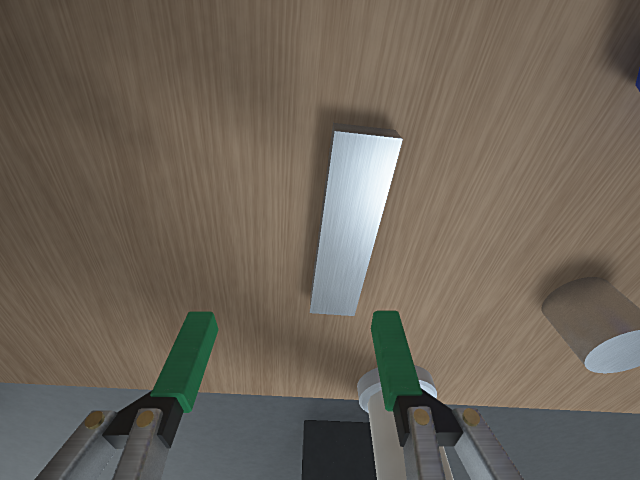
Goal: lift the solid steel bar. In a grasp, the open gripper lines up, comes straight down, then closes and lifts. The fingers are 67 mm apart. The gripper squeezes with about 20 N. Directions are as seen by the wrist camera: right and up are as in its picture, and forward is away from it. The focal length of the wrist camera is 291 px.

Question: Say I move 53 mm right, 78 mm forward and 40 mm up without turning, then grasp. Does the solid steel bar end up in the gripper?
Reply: No
